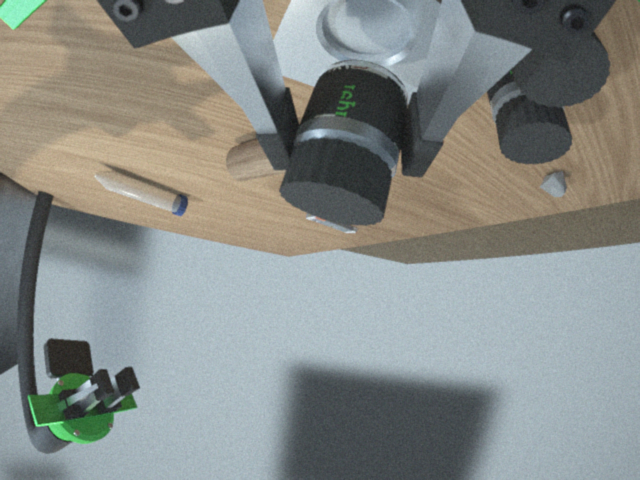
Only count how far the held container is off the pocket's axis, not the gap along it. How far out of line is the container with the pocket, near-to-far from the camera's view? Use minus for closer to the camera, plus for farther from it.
+6 mm

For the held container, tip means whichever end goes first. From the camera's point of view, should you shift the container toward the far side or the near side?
The near side

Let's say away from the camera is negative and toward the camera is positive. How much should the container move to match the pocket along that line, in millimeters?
+6 mm

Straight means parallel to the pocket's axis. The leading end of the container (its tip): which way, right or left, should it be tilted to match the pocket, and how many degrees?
Left, 8°
